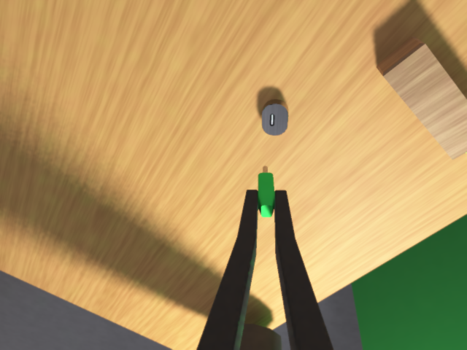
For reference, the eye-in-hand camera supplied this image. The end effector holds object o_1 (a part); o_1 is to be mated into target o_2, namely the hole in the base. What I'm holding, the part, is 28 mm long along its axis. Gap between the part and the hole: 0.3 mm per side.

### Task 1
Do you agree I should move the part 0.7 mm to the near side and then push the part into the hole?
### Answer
No. Tilt the part's back end 6.0° left, pivoting on its tip. Then make that move, and push it straight in.
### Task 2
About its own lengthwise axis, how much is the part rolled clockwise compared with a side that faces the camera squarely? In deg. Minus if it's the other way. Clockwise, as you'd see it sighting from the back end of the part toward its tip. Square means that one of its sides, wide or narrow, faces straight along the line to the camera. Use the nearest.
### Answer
2.1
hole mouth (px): [272, 120]
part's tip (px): [265, 172]
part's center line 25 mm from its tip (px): [266, 206]
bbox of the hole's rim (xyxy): [269, 113, 274, 126]
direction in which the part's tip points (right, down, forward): [0.06, -0.60, 0.79]
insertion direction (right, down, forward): [0.16, -0.57, 0.81]
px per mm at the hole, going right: 1.5
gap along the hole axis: 59.7 mm
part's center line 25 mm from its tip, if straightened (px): [260, 204]
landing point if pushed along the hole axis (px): [272, 121]
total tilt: 6.3°
